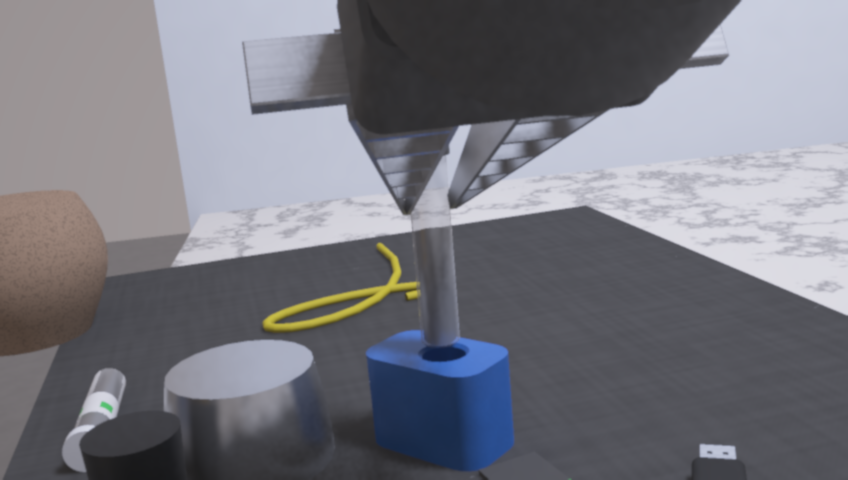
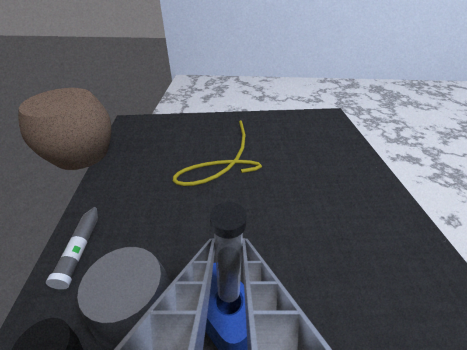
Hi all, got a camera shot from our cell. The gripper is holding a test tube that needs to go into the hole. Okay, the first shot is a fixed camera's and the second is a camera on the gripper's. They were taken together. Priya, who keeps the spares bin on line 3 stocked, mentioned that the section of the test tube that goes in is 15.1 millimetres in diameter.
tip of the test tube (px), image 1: (440, 341)
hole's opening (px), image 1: (443, 351)
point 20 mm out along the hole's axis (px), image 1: (439, 303)
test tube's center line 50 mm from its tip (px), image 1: (430, 217)
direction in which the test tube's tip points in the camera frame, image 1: [0.08, 0.97, 0.25]
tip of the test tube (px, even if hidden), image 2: (228, 291)
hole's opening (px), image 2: (228, 300)
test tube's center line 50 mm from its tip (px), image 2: (228, 250)
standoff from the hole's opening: 3 mm
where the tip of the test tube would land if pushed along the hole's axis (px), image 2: (228, 293)
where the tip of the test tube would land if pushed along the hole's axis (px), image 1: (441, 347)
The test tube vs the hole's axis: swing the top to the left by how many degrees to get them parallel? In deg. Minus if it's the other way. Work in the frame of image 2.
0
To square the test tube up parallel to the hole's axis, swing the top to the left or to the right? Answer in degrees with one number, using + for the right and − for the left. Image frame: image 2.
0
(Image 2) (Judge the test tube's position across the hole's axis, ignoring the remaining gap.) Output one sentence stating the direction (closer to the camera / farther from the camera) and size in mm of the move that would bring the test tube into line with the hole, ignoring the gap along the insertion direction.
Move it 4 mm closer to the camera.
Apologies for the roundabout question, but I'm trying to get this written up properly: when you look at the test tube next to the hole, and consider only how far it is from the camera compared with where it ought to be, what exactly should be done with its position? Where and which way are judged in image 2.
Move it closer to the camera
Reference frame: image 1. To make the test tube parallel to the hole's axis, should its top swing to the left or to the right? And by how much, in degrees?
0 degrees
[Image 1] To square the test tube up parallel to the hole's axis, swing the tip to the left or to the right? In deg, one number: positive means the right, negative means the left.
0
